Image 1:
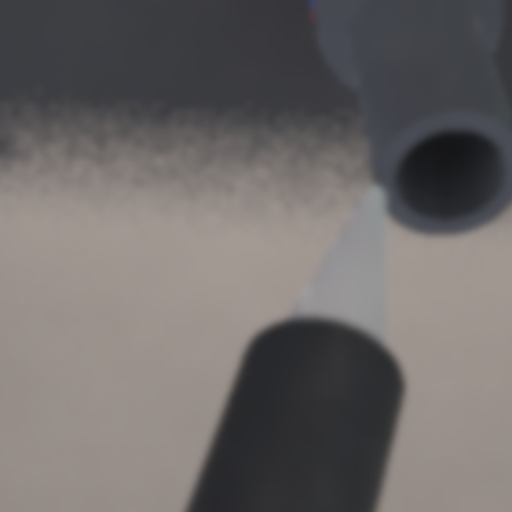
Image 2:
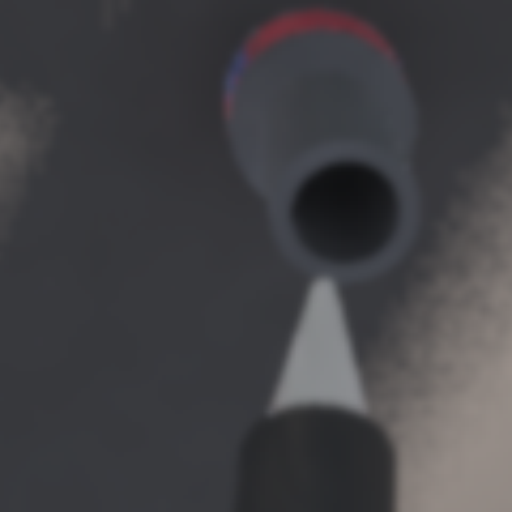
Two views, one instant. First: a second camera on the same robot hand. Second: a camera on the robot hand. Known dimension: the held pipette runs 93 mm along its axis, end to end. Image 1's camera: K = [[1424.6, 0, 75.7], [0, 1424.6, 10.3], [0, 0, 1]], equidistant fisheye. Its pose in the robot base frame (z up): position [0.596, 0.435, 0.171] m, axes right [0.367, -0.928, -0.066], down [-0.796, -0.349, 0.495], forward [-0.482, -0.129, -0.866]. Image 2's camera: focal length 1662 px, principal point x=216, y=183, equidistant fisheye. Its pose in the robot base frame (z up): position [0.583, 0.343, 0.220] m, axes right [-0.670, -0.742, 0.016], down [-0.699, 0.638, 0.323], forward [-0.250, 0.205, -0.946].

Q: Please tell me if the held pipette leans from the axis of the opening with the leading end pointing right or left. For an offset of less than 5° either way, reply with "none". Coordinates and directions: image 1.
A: Right
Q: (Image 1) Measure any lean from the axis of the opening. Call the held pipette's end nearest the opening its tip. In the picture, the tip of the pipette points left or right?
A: right
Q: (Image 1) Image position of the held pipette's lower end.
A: x=375, y=194
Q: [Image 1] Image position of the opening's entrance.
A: x=451, y=175
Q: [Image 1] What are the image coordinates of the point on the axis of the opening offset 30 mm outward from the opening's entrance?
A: x=498, y=370
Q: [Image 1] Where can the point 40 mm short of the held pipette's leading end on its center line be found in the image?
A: x=294, y=473
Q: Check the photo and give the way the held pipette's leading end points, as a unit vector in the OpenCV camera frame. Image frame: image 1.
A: [0.33, -0.50, 0.80]
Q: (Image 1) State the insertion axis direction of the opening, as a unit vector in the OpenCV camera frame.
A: [0.07, -0.50, 0.87]
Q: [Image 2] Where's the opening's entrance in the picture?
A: x=345, y=212
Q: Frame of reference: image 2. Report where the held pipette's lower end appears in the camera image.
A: x=323, y=286
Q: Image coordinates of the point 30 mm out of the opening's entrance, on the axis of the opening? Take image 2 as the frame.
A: x=374, y=322
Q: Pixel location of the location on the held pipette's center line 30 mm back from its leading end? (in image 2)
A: x=316, y=474
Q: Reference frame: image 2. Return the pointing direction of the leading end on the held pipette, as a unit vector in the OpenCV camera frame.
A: [0.07, -0.55, 0.83]
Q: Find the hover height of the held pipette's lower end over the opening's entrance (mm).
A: 1.6 mm
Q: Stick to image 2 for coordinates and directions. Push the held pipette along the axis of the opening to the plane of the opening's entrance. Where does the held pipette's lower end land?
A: x=322, y=281
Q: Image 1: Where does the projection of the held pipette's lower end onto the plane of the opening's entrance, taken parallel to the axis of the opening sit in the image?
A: x=373, y=185
